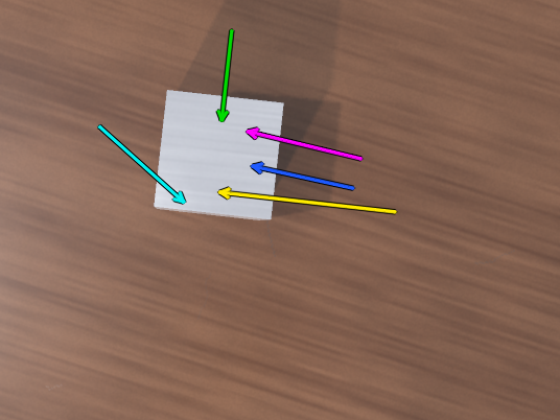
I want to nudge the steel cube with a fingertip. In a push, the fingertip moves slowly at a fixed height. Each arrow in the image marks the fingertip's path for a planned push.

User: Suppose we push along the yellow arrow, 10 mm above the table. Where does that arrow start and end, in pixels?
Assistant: From (394, 211) to (220, 192)

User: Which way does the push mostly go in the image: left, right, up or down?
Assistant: left

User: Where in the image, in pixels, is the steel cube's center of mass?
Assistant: (215, 159)

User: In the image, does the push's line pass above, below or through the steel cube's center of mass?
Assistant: Below it

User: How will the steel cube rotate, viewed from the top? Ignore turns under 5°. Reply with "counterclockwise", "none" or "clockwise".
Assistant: clockwise
